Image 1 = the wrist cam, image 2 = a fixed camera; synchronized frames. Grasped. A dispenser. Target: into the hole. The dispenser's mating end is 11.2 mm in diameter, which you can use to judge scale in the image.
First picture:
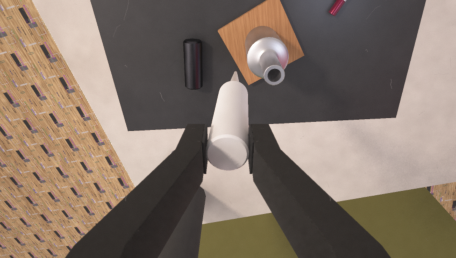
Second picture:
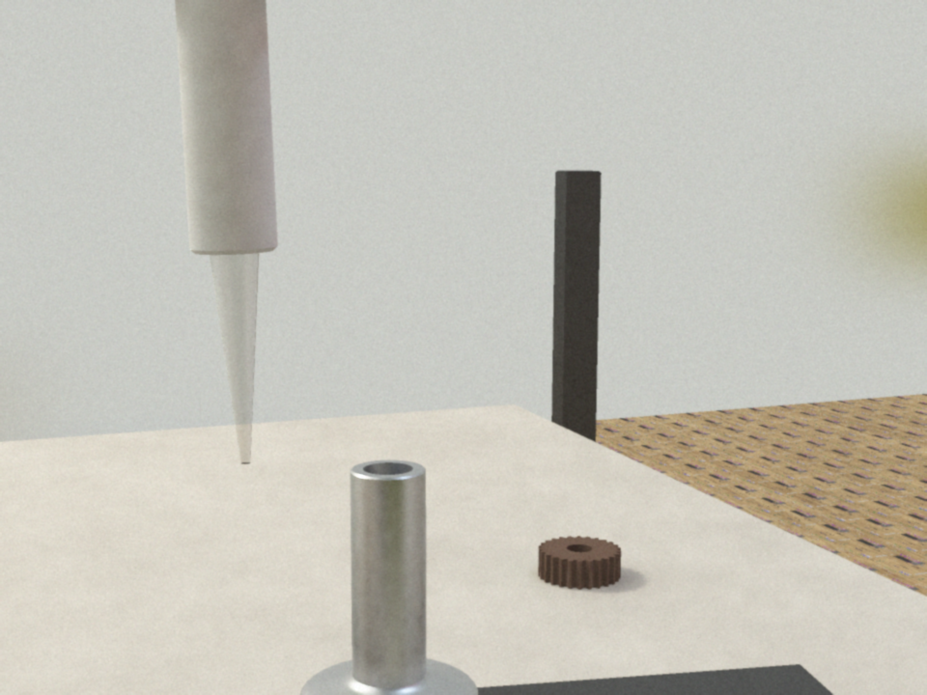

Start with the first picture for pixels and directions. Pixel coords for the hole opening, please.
[274, 75]

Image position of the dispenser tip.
[235, 72]

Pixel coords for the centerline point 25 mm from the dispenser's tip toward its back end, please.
[234, 82]

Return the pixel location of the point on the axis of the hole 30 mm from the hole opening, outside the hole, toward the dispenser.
[279, 87]

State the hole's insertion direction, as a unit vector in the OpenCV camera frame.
[0.03, -0.49, 0.87]

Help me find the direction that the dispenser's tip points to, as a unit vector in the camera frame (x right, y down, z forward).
[0.06, -0.48, 0.87]

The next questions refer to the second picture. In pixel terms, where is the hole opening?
[388, 468]

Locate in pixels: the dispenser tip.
[245, 463]

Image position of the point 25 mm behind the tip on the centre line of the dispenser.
[239, 356]

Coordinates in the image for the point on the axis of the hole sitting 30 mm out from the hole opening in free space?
[387, 341]

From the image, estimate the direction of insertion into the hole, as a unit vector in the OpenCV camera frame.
[0.00, 0.99, 0.15]

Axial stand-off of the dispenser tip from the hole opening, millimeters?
1.4 mm

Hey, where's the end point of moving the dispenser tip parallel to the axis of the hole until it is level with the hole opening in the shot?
[245, 469]

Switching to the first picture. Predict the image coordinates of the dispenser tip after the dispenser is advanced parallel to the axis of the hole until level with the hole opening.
[235, 72]

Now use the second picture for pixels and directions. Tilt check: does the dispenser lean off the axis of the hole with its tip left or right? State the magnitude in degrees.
2° right

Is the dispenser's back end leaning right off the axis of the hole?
No

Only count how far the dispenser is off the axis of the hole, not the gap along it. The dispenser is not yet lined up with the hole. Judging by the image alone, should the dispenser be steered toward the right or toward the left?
Toward the right

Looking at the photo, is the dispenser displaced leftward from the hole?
Yes

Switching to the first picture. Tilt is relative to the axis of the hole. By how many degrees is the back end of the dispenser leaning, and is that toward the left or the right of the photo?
2°, toward the left.

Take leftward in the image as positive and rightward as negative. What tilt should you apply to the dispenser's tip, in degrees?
2°
